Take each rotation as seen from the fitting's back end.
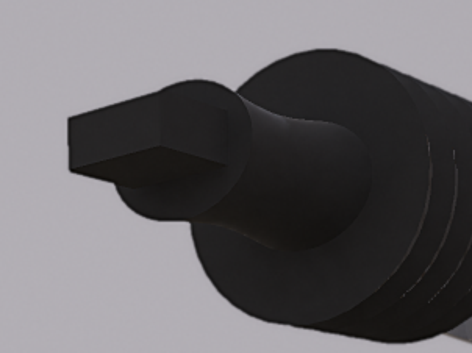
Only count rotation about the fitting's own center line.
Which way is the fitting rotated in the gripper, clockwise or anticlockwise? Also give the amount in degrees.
anticlockwise, 5°
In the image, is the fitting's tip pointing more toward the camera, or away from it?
toward
